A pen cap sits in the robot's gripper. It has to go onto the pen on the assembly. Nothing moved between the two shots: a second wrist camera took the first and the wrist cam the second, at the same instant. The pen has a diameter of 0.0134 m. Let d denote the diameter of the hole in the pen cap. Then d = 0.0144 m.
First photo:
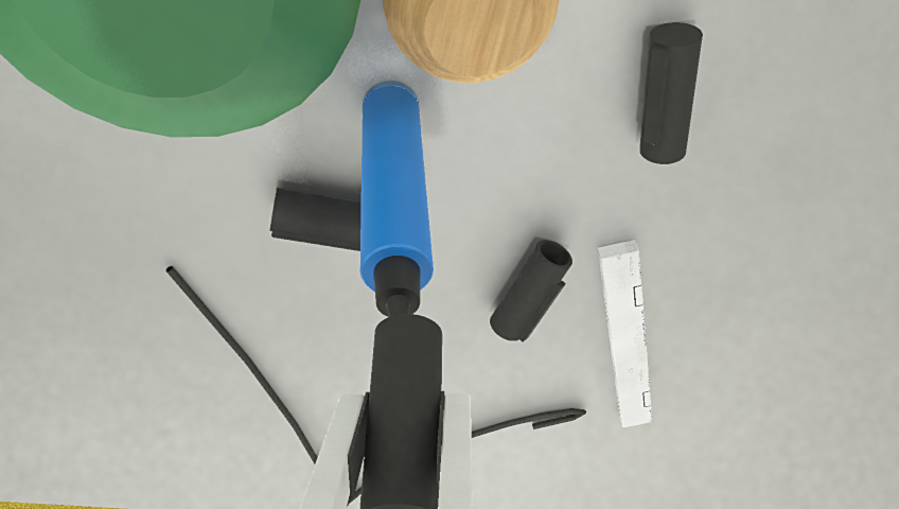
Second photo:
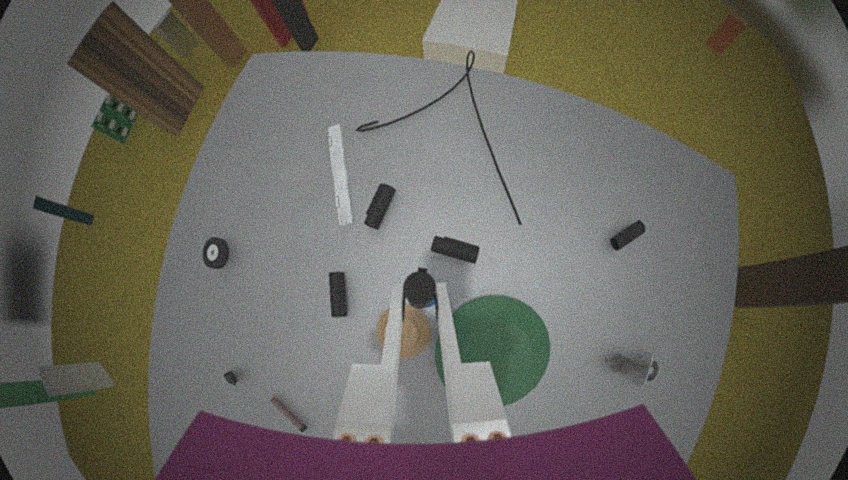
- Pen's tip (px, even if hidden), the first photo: [398, 325]
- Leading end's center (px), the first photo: [408, 333]
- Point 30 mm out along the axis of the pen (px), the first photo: [402, 420]
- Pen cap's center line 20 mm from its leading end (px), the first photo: [405, 401]
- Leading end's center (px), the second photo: [419, 296]
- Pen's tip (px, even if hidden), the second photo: [423, 294]
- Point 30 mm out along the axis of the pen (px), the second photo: [420, 295]
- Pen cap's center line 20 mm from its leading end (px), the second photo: [419, 293]
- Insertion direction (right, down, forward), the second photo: [0.08, 0.18, 0.98]
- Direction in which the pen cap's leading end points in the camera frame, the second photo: [0.00, 0.29, 0.96]
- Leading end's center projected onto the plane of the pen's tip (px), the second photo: [420, 296]
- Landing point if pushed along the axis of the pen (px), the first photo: [408, 321]
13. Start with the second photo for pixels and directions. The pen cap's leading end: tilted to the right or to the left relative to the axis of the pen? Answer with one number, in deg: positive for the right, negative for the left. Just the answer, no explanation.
-5
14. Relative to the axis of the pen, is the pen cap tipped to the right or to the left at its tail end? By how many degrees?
Right, 5°
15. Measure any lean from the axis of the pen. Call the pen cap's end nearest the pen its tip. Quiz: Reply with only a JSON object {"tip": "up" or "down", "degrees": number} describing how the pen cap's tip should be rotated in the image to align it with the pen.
{"tip": "up", "degrees": 7}
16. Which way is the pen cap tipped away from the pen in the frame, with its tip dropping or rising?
dropping
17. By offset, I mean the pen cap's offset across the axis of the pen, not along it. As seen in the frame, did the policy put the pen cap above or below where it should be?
Below
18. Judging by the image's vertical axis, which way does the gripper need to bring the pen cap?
Up
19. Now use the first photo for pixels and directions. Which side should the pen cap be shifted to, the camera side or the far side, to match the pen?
The far side, 1.1 mm.
